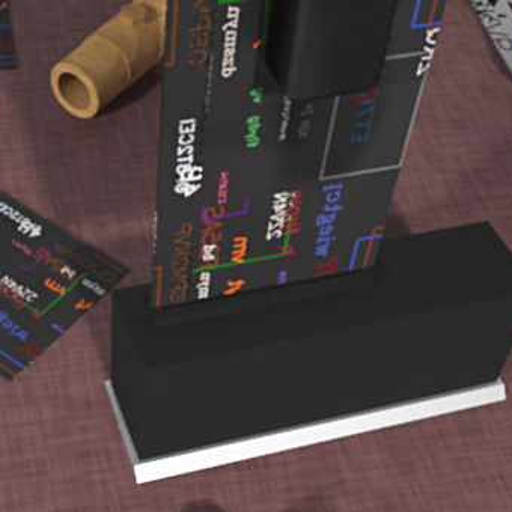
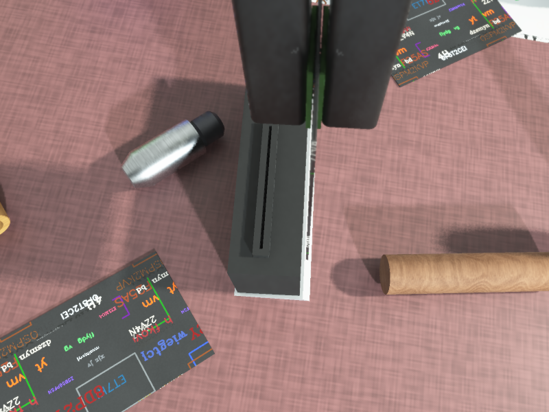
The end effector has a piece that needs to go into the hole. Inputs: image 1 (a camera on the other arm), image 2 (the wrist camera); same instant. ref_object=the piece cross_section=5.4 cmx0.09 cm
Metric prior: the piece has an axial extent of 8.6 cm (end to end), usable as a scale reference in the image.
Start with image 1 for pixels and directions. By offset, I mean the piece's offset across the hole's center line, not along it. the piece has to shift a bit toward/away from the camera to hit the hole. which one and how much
away, 20.1 mm
